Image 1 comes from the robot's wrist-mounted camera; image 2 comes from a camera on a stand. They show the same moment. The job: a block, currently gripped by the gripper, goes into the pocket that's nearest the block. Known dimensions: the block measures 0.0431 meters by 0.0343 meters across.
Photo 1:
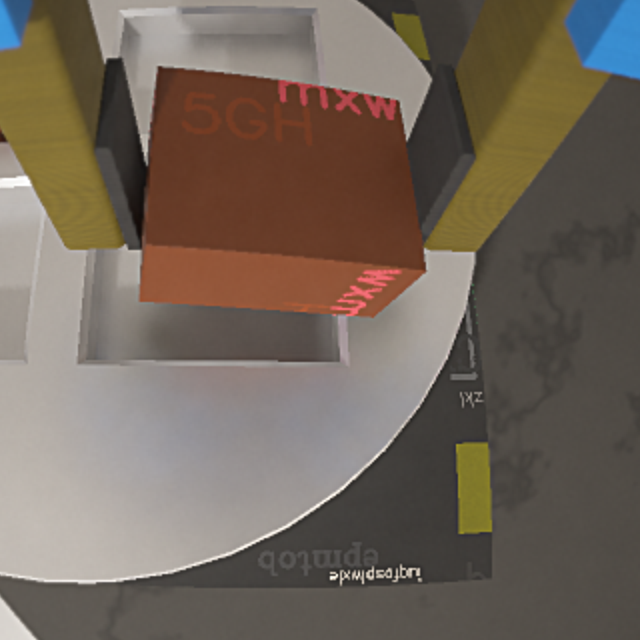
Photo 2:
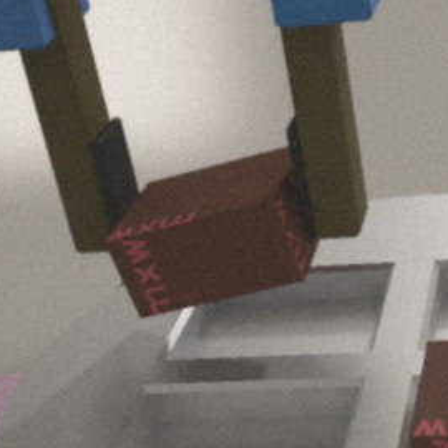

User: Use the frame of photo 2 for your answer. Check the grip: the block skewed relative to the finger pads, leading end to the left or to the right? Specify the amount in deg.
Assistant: right, 11°
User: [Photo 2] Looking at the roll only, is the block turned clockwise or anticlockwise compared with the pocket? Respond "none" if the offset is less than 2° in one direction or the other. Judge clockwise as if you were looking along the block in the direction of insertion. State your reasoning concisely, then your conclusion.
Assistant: Across its leading end, its midline runs from [161, 284] to [317, 247]
Matched to the pocket, that would run from [161, 284] to [317, 248]
So it's rolled about 1° anticlockwise
=> none
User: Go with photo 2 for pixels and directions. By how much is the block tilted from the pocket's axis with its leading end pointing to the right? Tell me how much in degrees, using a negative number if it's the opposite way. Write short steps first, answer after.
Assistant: Leading end at [238, 266]
20 mm back along its center line: [208, 196]
If it were straight, that would be at [222, 194]
The difference has a component of 14.7 px to the left
At about 4.14 px/mm, that's 14.7 / 4.14 = 3.6 mm
Its tail end leans asin(3.6 / 20) = 10° that way, so its leading end points to the right
=> 10
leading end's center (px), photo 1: [258, 224]
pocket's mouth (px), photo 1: [213, 260]
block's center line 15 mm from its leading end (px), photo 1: [279, 182]
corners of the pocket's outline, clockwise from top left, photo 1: [101, 178], [330, 177], [341, 360], [84, 357]
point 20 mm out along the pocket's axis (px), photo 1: [210, 213]
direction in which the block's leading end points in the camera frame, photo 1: [-0.15, 0.25, 0.96]
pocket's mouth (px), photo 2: [282, 308]
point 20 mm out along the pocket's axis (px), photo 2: [268, 239]
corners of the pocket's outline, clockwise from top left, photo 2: [208, 273], [389, 264], [367, 348], [163, 356]
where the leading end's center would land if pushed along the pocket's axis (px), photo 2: [247, 312]
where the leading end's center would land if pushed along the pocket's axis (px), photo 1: [256, 255]
